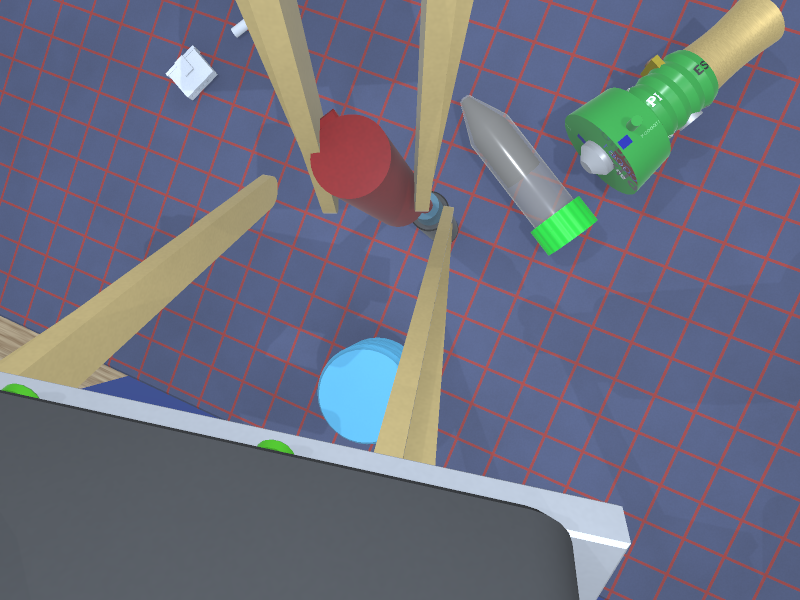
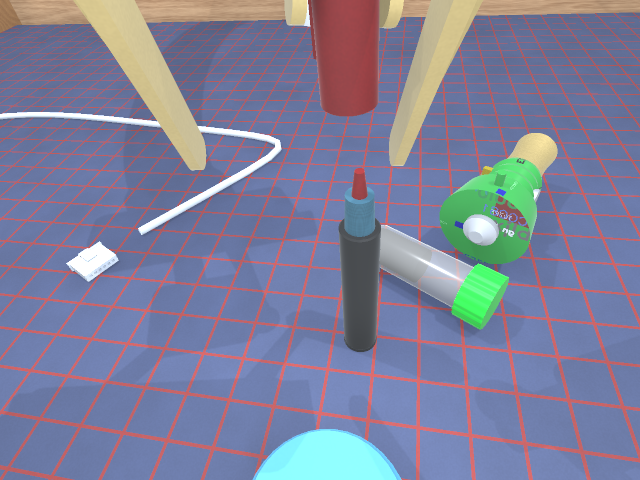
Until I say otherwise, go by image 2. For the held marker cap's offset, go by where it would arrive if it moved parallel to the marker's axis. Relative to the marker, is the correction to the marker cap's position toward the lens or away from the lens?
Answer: Away from the lens

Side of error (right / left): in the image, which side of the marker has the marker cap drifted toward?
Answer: Left

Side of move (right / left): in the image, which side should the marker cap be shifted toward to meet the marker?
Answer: Right
